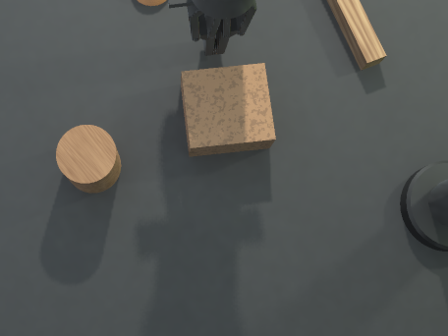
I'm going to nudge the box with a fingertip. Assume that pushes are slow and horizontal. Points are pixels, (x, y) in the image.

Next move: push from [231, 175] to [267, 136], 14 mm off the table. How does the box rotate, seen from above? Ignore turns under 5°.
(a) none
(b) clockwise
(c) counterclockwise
c
